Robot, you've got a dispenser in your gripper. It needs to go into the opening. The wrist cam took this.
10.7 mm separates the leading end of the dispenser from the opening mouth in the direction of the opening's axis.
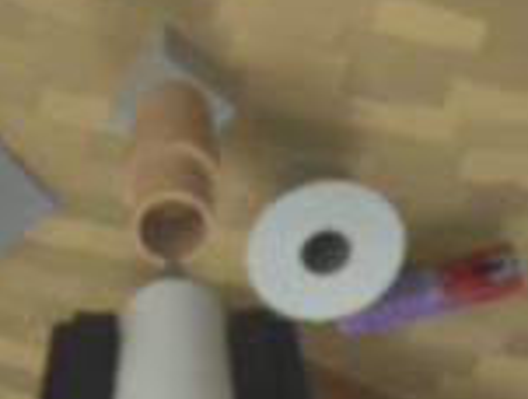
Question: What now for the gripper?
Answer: It's lined up and straight, so guide it straight in.
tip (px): (173, 261)
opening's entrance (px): (172, 230)
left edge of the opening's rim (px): (137, 230)
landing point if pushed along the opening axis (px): (172, 231)
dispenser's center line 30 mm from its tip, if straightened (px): (174, 369)
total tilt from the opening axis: 0.0 degrees
